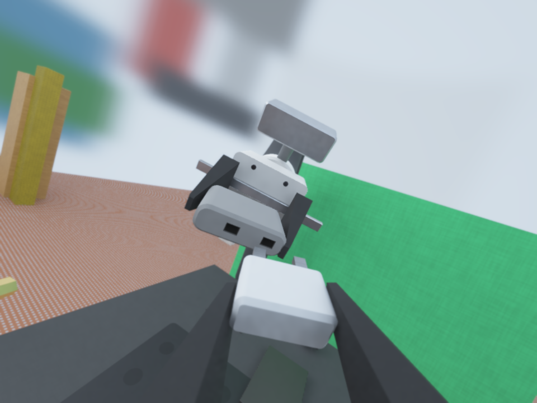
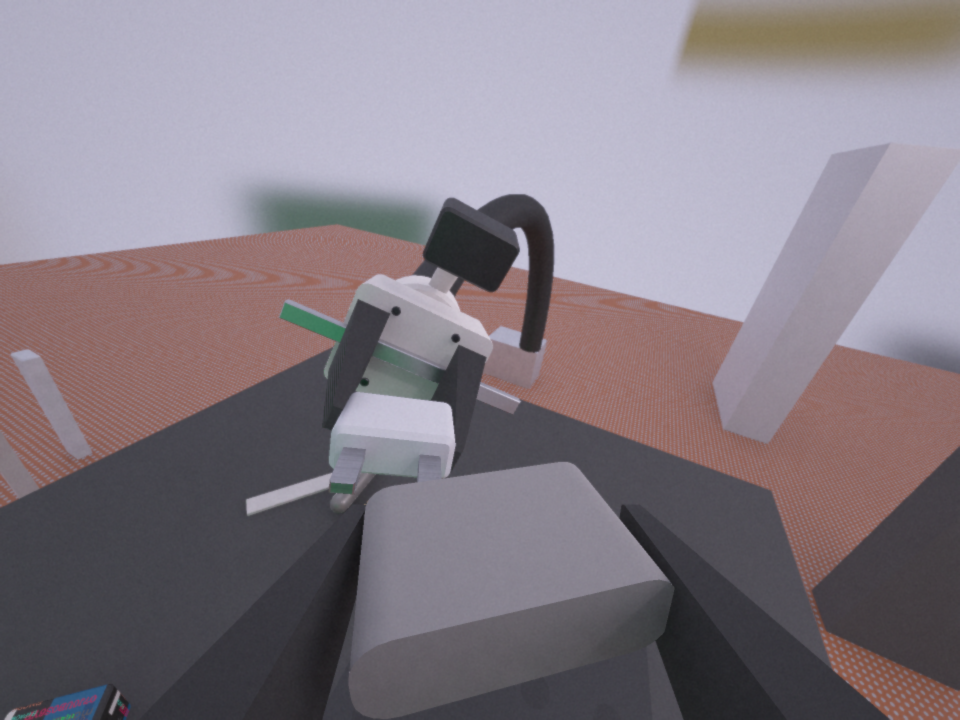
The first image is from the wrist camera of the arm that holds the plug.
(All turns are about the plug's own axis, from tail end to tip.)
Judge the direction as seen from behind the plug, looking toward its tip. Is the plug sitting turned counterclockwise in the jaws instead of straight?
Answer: No
